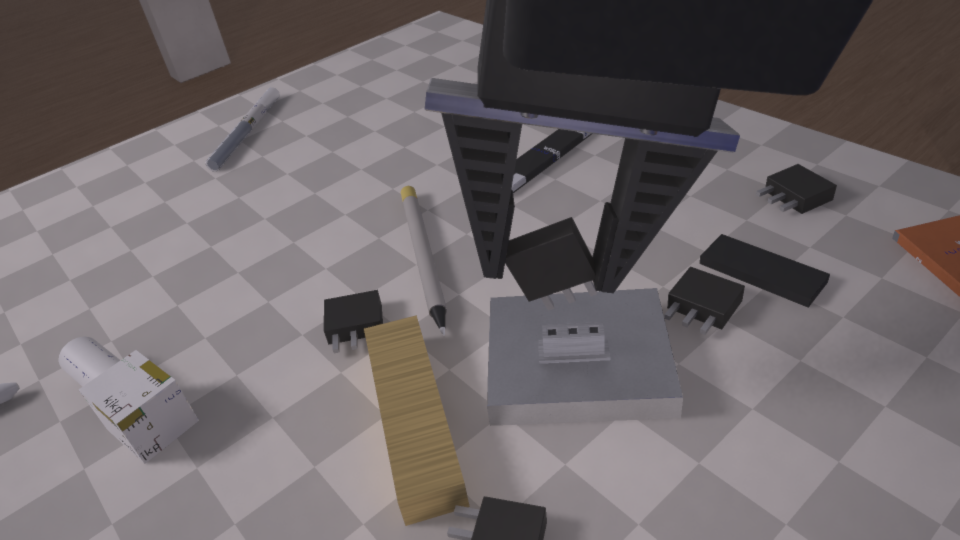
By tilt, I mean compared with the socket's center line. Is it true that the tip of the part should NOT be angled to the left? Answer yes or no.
no
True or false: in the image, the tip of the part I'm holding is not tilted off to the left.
True
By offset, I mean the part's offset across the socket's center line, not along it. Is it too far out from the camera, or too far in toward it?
Too far in toward the camera, 9.8 mm.
